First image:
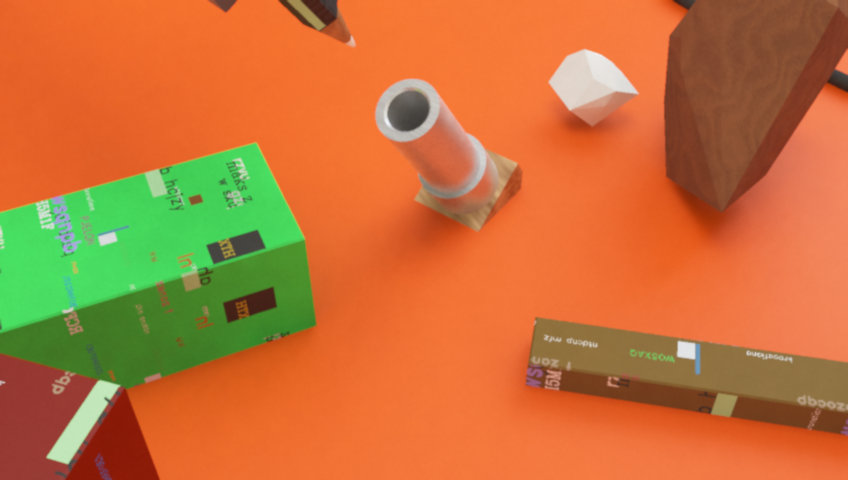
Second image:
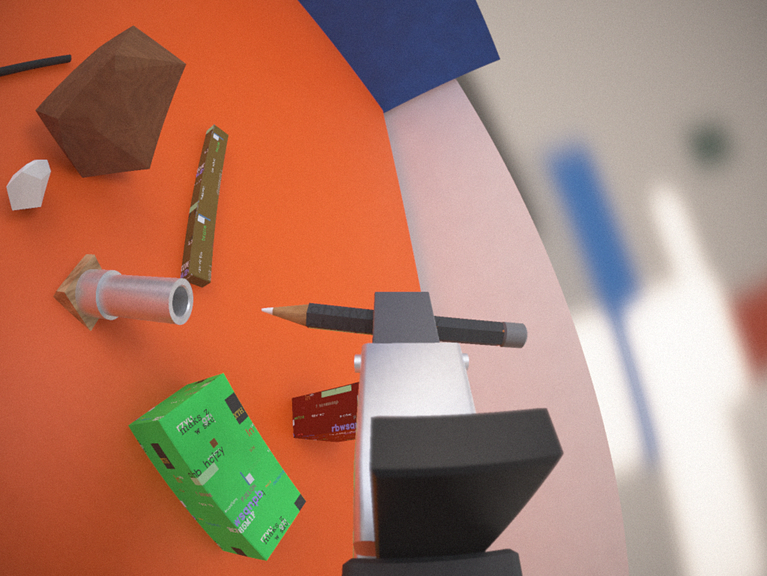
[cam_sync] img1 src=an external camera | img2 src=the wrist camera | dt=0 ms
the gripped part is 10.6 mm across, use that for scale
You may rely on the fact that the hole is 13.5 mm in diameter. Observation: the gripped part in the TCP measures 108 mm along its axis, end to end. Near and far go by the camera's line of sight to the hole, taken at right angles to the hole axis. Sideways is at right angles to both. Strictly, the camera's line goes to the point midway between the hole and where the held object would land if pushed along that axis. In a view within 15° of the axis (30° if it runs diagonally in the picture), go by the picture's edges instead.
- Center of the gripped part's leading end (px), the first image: [353, 45]
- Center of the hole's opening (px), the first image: [407, 109]
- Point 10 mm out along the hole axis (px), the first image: [395, 95]
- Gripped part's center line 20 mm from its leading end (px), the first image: [319, 10]
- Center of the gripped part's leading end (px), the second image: [262, 309]
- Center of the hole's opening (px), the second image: [181, 301]
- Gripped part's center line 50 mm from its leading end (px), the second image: [385, 323]
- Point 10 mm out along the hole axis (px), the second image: [200, 303]
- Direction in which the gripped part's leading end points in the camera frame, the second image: [-0.99, -0.10, -0.03]
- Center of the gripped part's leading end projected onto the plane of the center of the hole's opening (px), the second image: [180, 303]
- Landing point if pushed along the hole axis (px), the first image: [404, 108]
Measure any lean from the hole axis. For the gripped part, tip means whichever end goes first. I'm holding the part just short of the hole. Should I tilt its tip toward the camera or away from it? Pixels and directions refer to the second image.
Away from the camera.
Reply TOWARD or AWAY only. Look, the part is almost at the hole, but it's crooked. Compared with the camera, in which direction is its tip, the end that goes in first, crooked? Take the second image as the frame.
TOWARD
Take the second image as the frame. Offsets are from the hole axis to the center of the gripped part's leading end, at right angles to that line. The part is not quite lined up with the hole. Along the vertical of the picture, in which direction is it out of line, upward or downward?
Downward
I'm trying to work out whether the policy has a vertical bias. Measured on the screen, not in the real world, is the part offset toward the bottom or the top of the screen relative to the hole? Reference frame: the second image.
Bottom
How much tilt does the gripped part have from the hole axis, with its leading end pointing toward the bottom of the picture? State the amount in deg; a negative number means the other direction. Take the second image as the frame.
-3
